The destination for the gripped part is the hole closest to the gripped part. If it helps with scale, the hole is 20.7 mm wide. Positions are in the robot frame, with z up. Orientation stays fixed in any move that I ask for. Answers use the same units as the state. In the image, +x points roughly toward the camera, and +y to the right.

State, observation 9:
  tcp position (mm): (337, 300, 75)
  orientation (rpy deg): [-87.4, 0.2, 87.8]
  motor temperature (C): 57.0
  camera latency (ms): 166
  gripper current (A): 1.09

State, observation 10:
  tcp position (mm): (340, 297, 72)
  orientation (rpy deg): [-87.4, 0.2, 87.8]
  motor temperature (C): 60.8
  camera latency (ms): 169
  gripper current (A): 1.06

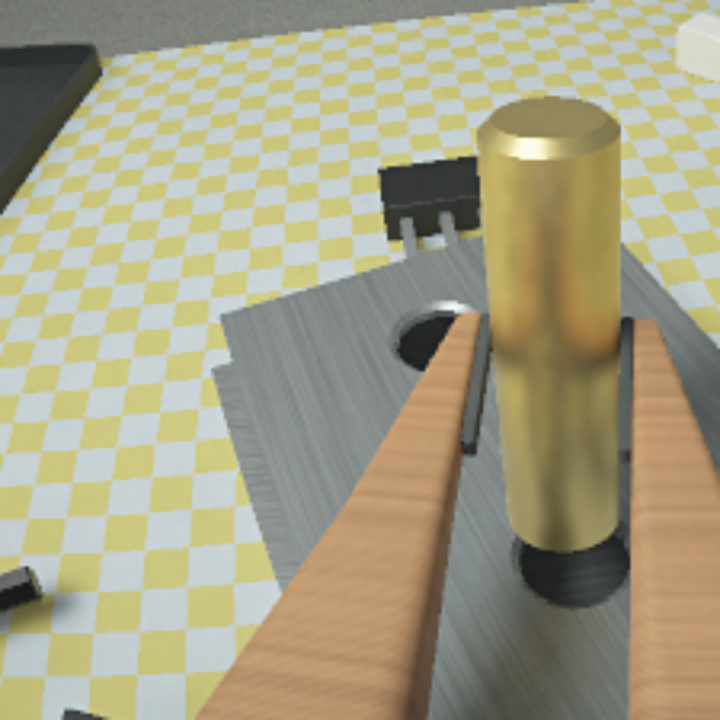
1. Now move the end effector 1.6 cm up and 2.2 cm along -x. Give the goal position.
(318, 297, 88)
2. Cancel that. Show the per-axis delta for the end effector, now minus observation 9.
(3, -3, -3)
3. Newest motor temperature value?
60.8 C
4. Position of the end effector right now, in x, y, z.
(340, 297, 72)
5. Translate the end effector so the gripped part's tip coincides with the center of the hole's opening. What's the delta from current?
(5, 2, -5)
